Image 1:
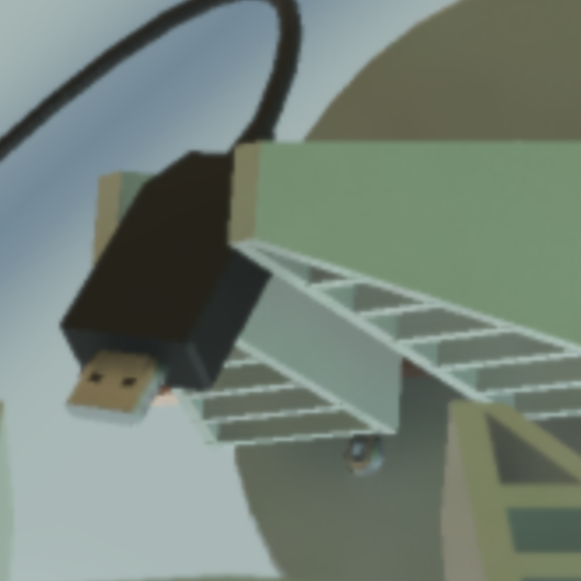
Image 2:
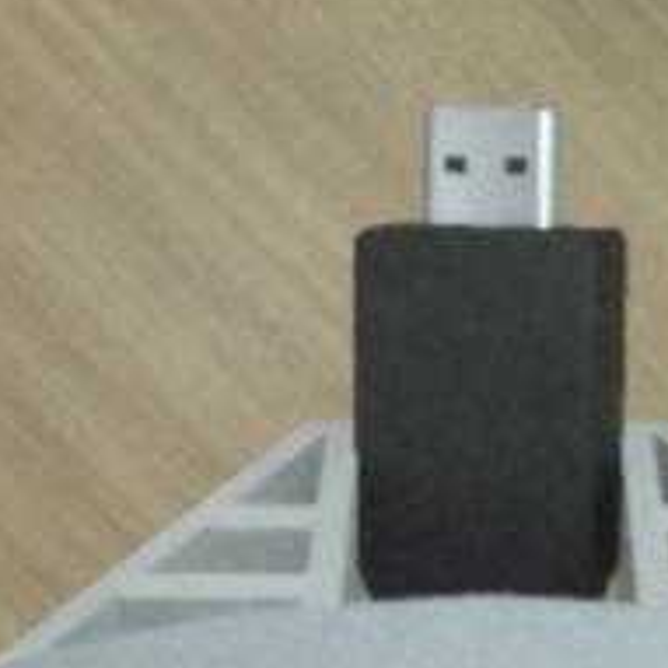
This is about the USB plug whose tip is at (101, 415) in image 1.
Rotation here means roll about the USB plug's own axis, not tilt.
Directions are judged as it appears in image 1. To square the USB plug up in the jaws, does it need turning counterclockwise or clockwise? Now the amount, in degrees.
Counterclockwise, 17.6°

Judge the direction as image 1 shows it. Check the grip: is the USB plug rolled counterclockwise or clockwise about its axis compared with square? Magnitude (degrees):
Clockwise, 17.6°

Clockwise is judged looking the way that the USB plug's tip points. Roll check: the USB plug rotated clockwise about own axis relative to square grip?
No

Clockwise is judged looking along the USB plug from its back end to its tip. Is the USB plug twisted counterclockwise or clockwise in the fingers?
Counterclockwise
